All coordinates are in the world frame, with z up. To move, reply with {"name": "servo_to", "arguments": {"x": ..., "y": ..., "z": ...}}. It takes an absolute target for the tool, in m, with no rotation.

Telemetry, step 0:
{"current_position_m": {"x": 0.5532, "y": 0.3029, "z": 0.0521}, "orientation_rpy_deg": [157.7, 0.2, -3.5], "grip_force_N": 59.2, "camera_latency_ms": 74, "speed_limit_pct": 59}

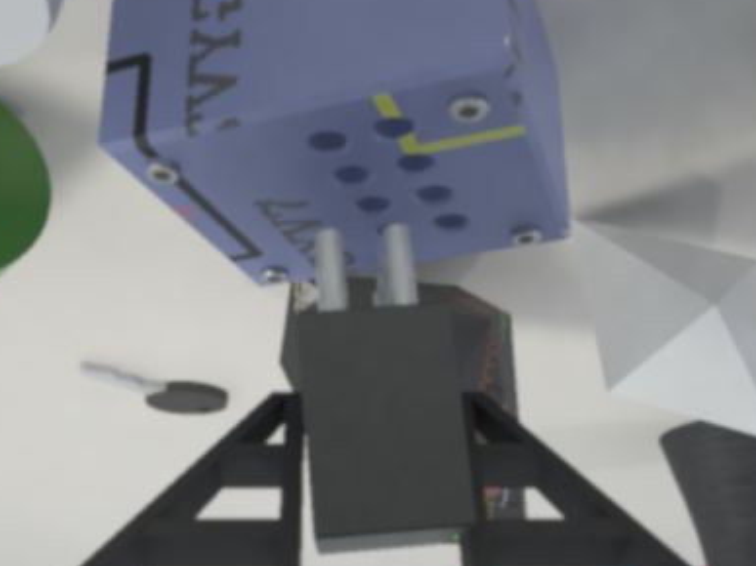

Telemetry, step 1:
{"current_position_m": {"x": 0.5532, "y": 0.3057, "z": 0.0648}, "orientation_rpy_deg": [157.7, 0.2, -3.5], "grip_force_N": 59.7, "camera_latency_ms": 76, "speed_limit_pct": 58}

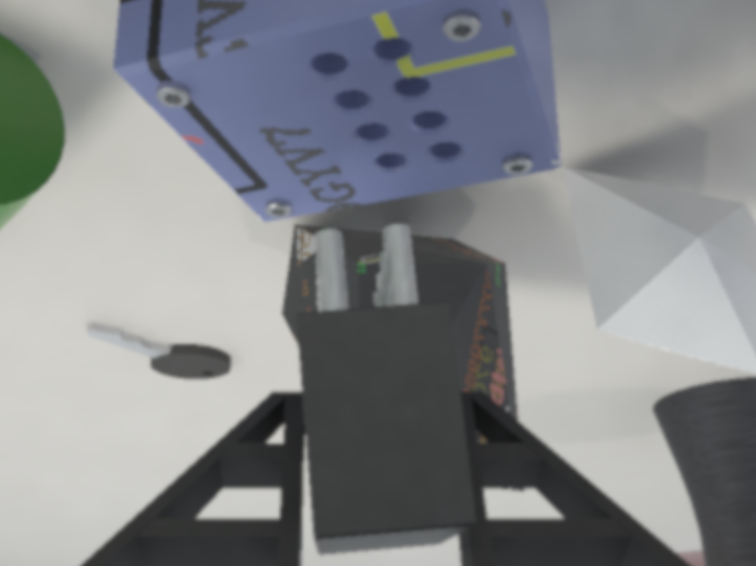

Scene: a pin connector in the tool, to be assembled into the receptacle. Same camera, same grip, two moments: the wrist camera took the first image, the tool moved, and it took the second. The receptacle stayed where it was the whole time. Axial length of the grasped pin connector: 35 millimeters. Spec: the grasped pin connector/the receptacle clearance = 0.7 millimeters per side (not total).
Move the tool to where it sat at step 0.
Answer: {"name": "servo_to", "arguments": {"x": 0.5532, "y": 0.3029, "z": 0.0521}}
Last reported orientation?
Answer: [157.7, 0.2, -3.5]
